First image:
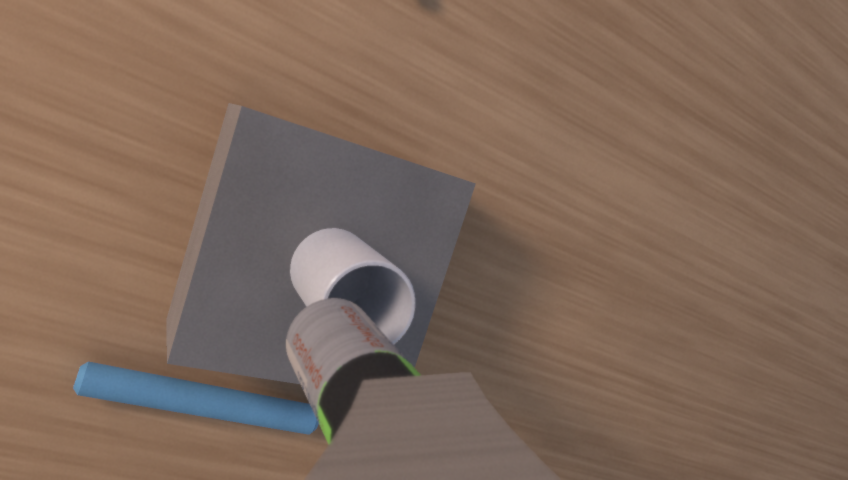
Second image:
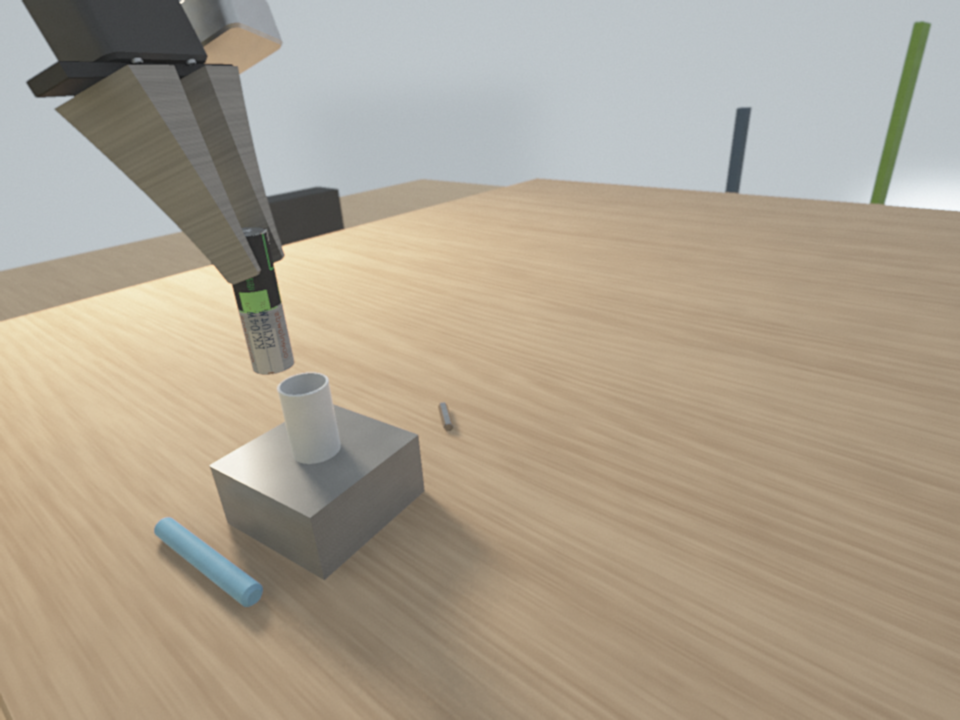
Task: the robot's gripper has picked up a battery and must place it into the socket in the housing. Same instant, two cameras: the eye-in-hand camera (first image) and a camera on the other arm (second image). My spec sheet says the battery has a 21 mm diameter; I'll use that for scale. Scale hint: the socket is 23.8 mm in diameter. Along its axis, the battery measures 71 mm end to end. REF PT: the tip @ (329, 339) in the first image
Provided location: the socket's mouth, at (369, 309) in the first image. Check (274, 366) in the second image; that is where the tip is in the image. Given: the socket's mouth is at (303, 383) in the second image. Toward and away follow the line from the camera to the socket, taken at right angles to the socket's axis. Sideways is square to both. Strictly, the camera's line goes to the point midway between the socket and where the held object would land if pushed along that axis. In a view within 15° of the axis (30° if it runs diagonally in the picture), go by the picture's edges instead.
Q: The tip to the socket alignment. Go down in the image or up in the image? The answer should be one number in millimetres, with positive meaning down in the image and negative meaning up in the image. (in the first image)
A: -2
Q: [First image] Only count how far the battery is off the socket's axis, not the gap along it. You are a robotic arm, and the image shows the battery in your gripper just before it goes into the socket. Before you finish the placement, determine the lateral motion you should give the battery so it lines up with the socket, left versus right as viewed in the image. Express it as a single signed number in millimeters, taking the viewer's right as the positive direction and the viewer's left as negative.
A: +13 mm
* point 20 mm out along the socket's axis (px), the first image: (394, 336)
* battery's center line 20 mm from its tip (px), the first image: (352, 373)
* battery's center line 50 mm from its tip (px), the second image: (252, 273)
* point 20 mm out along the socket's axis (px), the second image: (295, 349)
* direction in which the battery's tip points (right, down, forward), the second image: [0.05, 0.90, 0.44]
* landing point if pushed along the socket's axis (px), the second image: (278, 383)
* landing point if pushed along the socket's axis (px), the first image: (319, 324)
